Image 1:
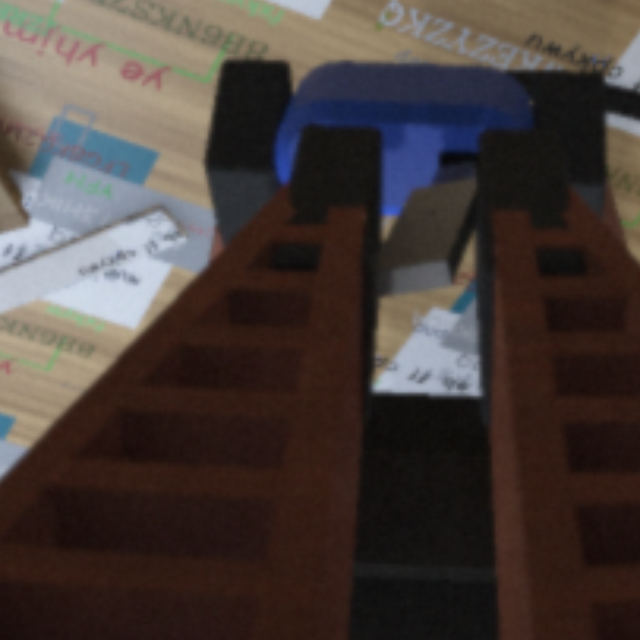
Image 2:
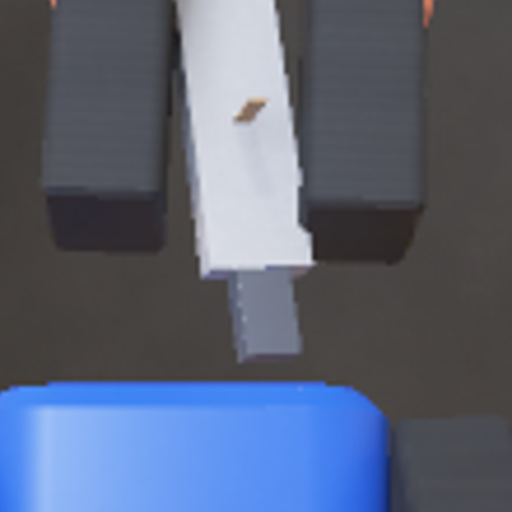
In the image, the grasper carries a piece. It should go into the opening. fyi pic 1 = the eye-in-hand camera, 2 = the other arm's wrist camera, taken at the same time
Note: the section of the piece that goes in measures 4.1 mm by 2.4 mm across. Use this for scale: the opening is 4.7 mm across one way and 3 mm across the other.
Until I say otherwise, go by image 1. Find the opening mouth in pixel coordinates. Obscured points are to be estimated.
(459, 163)
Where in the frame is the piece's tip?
(458, 173)
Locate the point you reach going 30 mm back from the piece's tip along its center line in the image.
(409, 279)
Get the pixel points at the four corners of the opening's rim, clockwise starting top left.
(439, 150), (480, 151), (480, 176), (438, 174)
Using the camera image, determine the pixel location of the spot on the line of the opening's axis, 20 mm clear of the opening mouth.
(452, 236)
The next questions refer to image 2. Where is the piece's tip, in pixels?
(270, 358)
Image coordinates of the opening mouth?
(270, 400)
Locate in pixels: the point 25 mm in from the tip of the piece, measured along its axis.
(225, 40)
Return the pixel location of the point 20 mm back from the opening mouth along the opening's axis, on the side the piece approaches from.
(267, 136)
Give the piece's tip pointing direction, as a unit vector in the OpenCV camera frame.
[0.13, 0.91, -0.40]
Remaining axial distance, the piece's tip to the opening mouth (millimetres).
3.1 mm
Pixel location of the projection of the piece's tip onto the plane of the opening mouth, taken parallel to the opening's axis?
(270, 400)
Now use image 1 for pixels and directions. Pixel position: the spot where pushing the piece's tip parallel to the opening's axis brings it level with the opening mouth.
(459, 163)
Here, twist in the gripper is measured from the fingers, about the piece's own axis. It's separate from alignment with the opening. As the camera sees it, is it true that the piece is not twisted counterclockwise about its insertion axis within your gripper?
No
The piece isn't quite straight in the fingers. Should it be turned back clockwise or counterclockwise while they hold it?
It should be turned back clockwise, 15 degrees.
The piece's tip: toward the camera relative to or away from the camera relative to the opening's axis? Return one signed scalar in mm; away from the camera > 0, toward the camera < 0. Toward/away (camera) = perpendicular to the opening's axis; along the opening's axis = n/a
0.0
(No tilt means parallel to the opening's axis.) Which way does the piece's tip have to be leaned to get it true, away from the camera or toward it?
Toward
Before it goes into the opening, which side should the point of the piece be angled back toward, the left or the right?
It should be angled back toward the left.
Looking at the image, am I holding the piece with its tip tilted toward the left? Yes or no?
No
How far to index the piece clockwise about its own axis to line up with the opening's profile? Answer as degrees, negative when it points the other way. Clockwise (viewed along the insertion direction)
15
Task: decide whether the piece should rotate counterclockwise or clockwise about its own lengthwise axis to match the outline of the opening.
Clockwise
